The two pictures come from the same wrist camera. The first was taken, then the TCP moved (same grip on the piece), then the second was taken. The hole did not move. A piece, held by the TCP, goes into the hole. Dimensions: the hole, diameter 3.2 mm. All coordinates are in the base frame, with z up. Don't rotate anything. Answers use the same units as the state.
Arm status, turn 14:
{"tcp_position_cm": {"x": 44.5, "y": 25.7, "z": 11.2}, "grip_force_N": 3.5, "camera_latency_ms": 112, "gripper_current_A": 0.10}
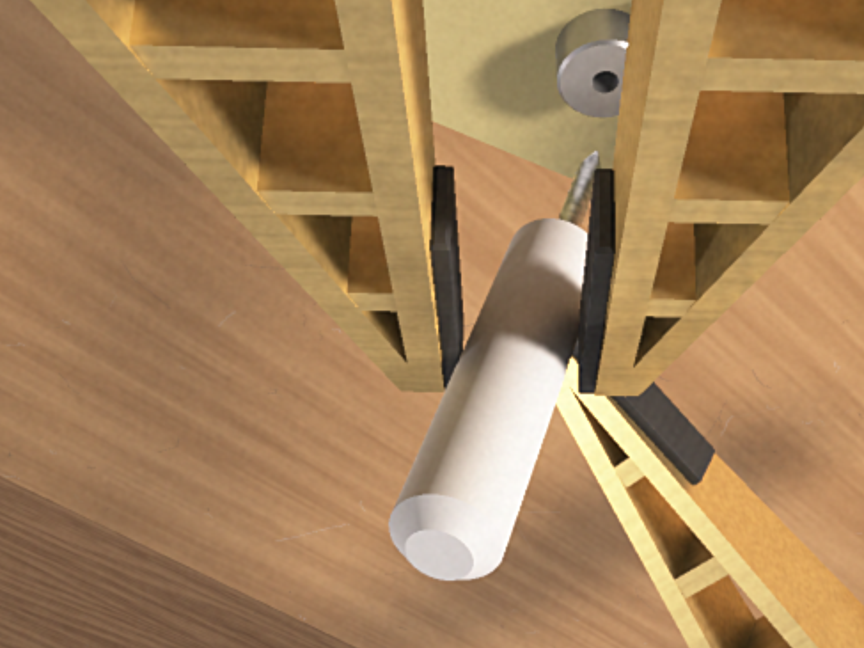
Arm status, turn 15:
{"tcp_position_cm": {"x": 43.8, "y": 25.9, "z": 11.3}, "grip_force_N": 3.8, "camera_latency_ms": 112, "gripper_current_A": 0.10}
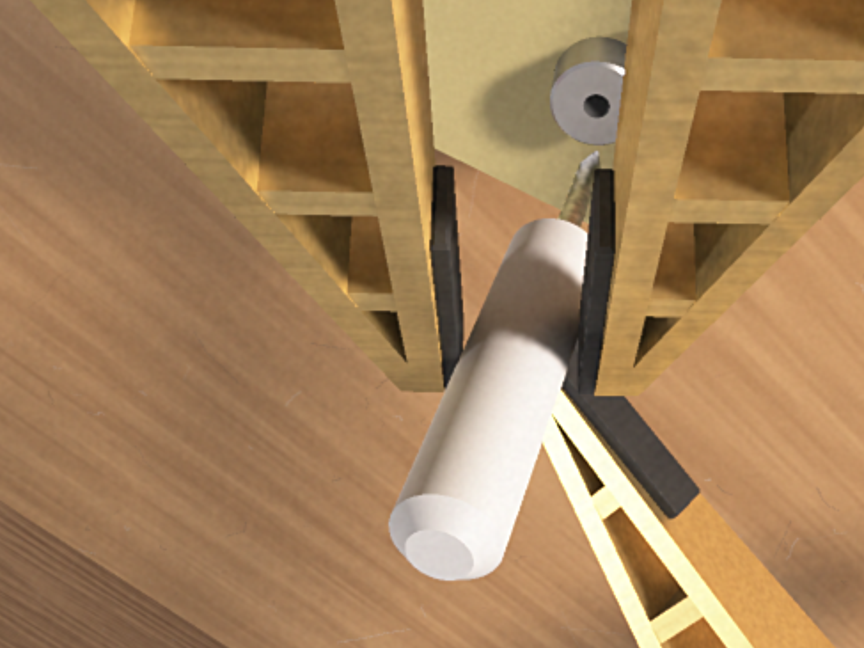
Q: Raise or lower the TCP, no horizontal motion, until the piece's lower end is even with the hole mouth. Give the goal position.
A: {"x": 43.8, "y": 25.9, "z": 10.3}
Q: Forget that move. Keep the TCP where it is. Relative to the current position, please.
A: {"x": 0.0, "y": 0.0, "z": 0.0}
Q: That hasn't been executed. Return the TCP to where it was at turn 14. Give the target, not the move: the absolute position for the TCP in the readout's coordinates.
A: {"x": 44.5, "y": 25.7, "z": 11.2}
